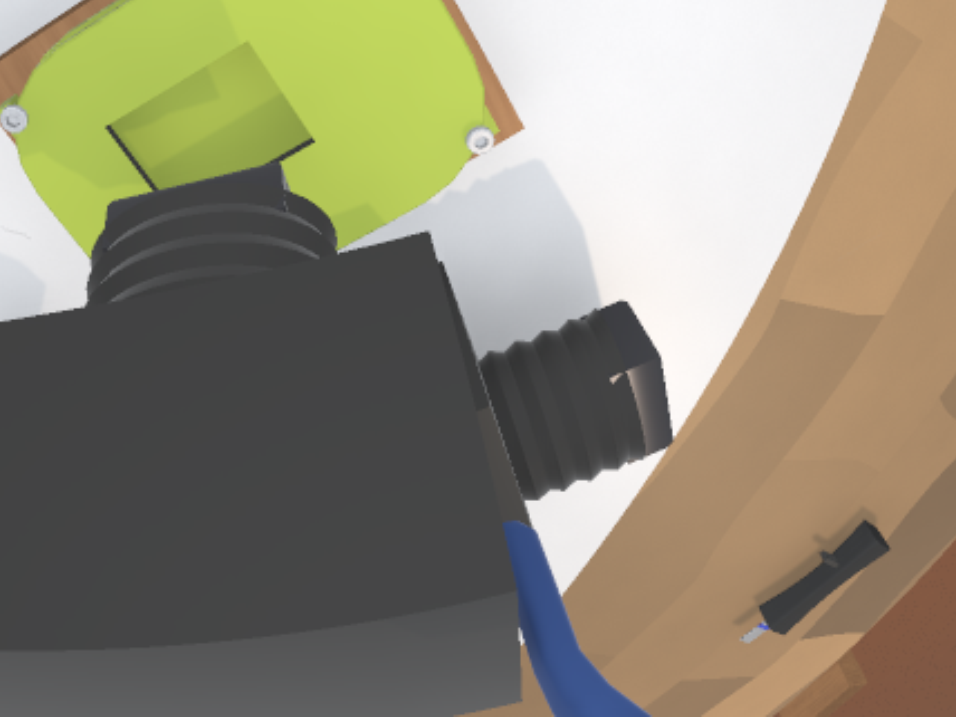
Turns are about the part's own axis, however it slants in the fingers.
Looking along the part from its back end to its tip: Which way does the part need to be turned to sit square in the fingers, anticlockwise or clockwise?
clockwise

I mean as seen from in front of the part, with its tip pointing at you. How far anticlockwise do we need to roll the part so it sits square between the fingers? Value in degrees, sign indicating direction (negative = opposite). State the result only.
18
